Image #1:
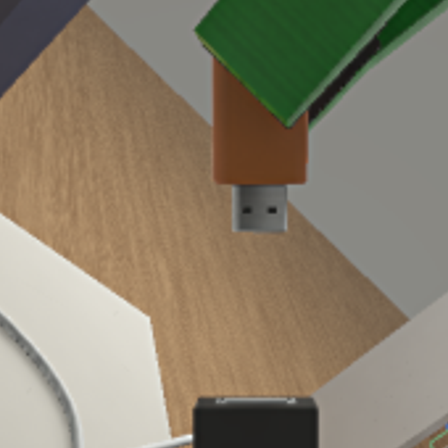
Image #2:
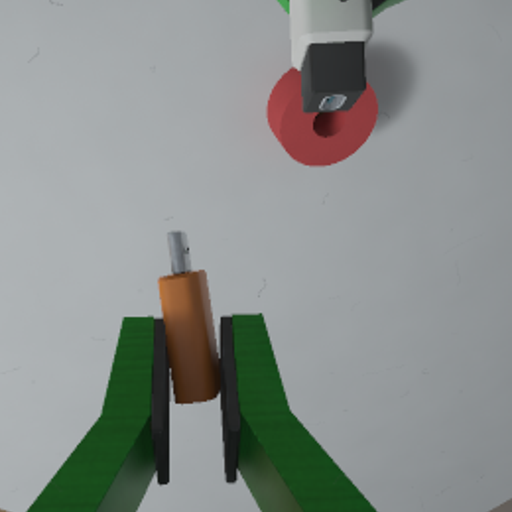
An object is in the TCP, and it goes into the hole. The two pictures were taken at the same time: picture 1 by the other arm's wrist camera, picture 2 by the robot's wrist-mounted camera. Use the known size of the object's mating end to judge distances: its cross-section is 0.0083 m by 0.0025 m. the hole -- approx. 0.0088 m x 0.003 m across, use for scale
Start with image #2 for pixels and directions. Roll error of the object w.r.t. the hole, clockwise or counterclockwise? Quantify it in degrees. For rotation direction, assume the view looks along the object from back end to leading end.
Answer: counterclockwise, 3°

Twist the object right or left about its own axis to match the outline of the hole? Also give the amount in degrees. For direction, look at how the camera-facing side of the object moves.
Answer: right, 3°

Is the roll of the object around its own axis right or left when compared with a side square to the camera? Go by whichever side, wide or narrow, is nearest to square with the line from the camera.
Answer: left

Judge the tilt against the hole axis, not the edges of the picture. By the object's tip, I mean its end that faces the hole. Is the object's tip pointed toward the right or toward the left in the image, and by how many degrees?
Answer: Toward the left, 7°

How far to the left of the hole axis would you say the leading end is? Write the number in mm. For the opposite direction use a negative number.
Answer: 27.2

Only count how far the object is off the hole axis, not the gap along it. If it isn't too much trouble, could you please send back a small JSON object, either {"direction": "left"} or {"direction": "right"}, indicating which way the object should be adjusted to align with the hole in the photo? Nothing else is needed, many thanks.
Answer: {"direction": "right"}

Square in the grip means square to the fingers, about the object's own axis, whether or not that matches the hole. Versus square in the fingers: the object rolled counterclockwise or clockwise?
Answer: counterclockwise

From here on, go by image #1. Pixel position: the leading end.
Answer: (259,232)

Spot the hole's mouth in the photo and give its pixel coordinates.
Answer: (255,401)

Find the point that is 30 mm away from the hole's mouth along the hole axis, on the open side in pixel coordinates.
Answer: (255,142)

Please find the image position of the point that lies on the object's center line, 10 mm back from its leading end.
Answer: (259,163)

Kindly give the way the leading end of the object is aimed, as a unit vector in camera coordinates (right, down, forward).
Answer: [-0.01, 0.97, 0.24]

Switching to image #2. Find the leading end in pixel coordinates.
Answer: (176,232)

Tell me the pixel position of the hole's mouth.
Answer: (332,102)

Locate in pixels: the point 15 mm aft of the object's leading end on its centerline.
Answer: (189,320)

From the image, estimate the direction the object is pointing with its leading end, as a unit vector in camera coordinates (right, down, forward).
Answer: [-0.15, -0.98, 0.11]

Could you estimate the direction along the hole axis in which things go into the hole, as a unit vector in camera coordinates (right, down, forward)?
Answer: [-0.03, -1.00, 0.09]

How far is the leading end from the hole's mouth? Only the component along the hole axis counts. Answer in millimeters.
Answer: 21.3 mm

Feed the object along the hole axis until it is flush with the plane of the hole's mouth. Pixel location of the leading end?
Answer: (173,109)

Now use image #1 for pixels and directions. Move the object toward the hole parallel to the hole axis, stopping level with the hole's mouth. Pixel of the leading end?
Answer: (259,372)
